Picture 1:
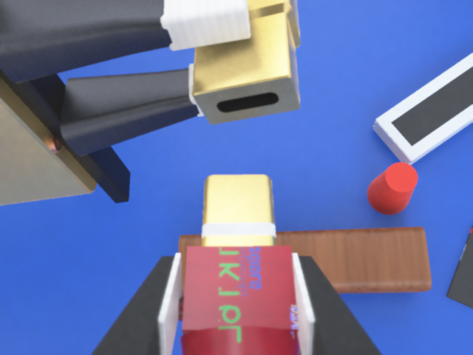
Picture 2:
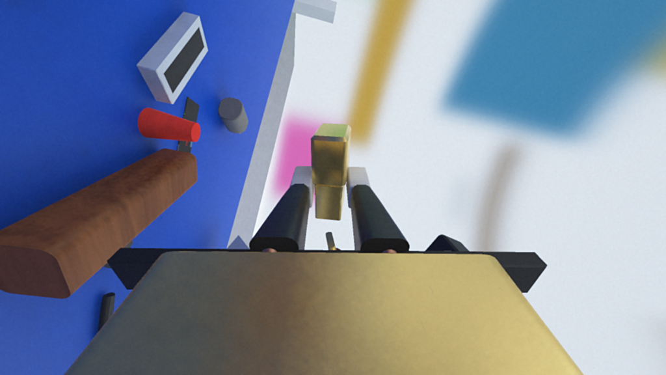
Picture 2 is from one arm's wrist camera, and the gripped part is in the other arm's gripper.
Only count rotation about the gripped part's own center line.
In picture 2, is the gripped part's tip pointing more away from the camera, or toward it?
toward
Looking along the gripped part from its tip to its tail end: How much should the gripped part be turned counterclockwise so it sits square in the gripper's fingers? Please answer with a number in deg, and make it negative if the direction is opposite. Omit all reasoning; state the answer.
0
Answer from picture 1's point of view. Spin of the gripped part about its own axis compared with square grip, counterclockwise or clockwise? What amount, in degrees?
0 degrees
